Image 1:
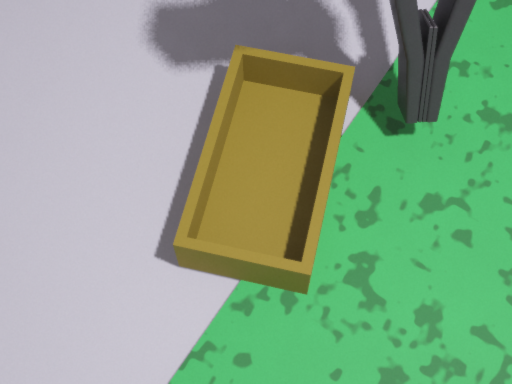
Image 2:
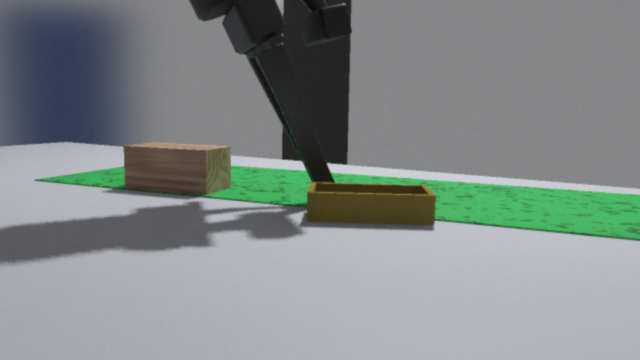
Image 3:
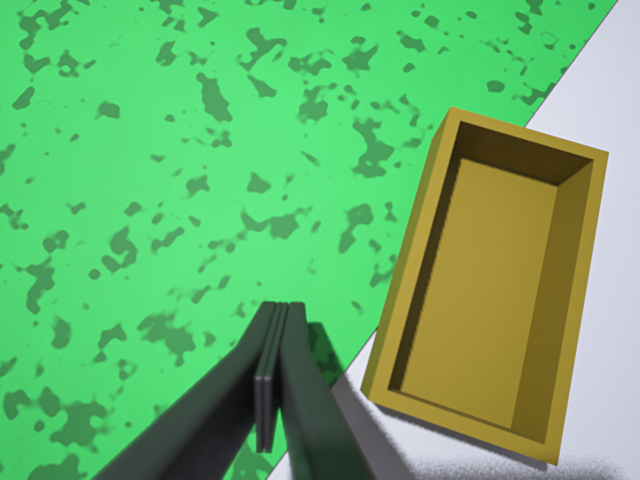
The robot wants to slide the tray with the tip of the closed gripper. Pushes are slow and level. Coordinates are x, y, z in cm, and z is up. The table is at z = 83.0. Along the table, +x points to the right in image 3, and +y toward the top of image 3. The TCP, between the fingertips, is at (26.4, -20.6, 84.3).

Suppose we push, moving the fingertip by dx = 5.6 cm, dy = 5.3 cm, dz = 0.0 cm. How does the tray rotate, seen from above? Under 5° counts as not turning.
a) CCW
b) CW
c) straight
b
